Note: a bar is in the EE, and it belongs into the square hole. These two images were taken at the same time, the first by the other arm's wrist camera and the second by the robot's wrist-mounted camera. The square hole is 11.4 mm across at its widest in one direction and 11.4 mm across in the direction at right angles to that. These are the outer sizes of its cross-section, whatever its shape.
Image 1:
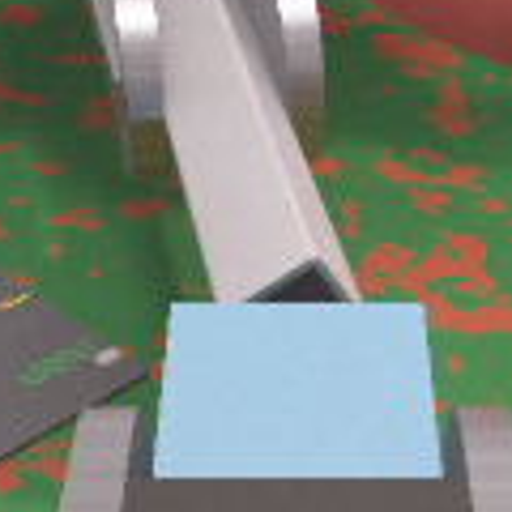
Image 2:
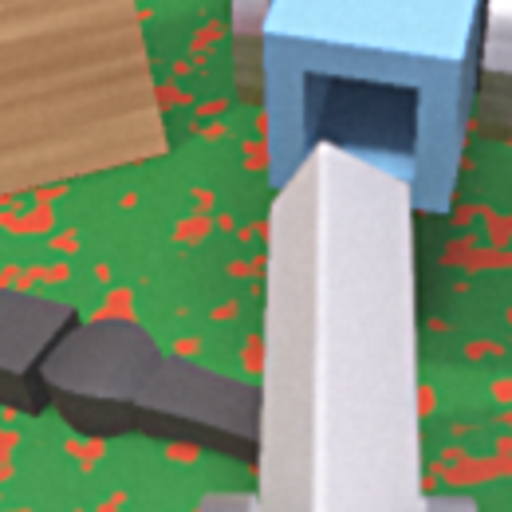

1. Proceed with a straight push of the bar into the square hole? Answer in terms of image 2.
No. Tilt the bar's rear end 10.7° left, pivoting on its tip. Turn it 31.8° counterclockwise, as seen from its rear end. Then guide it straight in.

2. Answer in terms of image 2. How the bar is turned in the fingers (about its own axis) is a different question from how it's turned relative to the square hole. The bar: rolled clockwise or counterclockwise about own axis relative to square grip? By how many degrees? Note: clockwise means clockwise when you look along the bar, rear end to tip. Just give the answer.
31.8° clockwise
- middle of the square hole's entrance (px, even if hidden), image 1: (297, 402)
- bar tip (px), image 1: (298, 325)
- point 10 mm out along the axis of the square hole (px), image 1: (297, 329)
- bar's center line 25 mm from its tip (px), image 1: (249, 182)
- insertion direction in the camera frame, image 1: [0.04, 0.64, -0.76]
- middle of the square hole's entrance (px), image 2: (360, 126)
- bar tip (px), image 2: (339, 198)
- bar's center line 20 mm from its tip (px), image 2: (339, 357)
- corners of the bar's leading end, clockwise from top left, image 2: (322, 140), (412, 186), (355, 251), (267, 210)
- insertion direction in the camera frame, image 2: [0.16, -0.81, 0.56]
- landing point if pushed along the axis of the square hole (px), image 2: (359, 127)
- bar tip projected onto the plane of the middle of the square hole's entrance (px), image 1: (298, 402)

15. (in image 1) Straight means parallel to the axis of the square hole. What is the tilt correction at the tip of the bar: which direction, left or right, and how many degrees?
Left, 10.8°
